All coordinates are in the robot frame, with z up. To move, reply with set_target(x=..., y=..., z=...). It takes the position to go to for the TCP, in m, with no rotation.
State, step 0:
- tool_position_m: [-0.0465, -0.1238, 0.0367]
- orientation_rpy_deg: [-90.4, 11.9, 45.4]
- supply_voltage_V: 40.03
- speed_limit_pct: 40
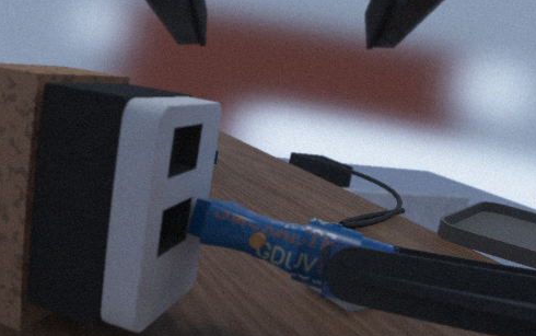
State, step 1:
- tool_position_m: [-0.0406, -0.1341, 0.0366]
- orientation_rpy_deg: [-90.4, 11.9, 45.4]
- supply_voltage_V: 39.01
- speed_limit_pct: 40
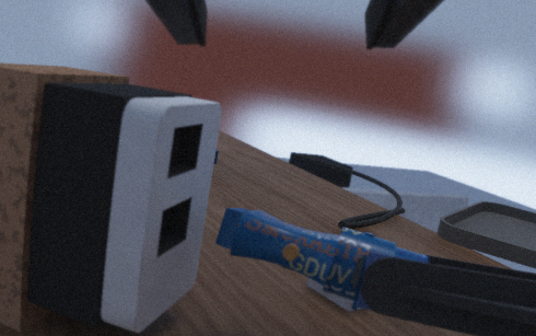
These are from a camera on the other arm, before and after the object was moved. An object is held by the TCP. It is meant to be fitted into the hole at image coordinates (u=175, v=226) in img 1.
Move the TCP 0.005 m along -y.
set_target(x=-0.0406, y=-0.1391, z=0.0366)
